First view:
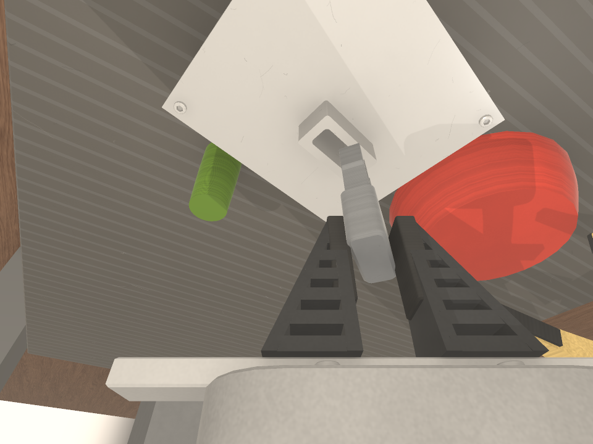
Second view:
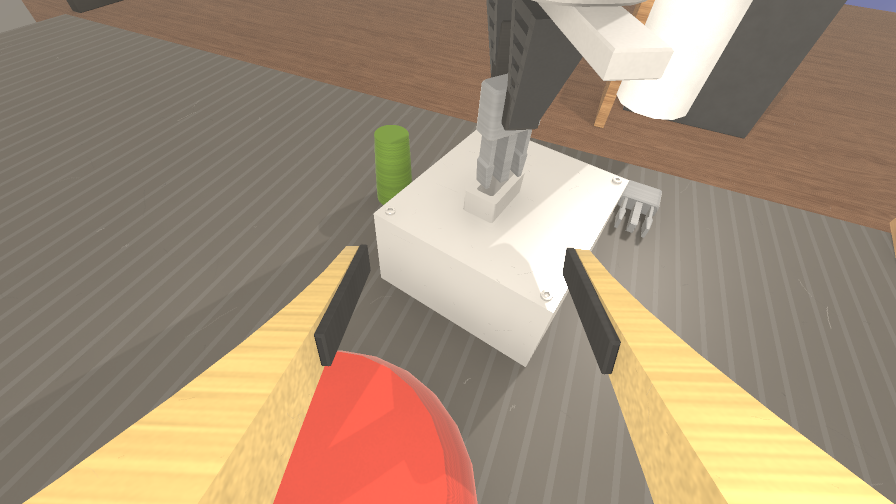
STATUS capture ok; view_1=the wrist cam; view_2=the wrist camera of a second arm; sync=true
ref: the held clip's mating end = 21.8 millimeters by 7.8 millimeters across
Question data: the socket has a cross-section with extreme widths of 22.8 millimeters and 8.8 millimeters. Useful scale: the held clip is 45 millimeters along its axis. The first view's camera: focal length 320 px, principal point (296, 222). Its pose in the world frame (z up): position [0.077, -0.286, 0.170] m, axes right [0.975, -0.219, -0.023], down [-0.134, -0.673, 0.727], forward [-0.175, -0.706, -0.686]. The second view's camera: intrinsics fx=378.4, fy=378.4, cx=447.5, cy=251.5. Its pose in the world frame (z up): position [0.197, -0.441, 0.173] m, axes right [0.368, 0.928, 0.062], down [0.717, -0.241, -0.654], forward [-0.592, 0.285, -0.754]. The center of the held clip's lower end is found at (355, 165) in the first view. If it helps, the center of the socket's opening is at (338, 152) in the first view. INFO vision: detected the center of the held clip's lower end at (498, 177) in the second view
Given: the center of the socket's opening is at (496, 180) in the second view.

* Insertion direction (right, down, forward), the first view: [0.02, -0.73, 0.69]
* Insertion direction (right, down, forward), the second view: [-0.06, 0.65, 0.75]
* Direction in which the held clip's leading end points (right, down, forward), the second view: [-0.04, 0.63, 0.77]
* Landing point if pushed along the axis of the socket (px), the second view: (496, 189)
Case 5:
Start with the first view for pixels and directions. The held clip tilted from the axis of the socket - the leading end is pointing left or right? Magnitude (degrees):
Left, 1 degree
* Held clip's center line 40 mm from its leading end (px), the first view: (371, 247)
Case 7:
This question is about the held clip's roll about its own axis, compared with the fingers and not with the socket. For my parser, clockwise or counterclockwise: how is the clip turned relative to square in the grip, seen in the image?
counterclockwise
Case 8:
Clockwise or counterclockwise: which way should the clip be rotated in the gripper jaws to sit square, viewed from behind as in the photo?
Clockwise
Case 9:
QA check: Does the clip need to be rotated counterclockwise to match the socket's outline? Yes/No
Yes
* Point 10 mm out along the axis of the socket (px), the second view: (499, 163)
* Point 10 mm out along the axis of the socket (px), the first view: (340, 167)
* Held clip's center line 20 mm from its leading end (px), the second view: (506, 138)
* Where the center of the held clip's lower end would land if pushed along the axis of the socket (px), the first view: (353, 155)
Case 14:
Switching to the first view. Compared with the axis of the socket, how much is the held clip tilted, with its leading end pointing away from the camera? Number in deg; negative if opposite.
-2
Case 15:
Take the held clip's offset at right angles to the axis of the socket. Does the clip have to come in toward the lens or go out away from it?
in
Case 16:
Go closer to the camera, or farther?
Closer.
